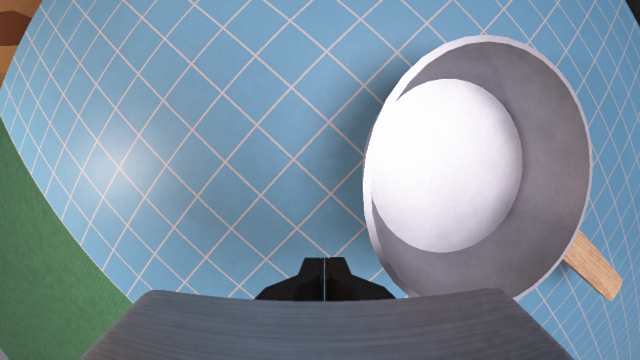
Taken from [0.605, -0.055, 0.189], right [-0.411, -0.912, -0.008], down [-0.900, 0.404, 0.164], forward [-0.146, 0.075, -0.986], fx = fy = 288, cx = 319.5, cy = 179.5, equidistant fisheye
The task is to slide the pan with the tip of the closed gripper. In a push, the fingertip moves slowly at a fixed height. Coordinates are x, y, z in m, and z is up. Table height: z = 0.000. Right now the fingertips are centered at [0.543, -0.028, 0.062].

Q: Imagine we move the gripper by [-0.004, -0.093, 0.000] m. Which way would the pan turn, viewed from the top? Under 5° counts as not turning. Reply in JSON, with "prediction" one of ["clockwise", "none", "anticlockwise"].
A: {"prediction": "none"}
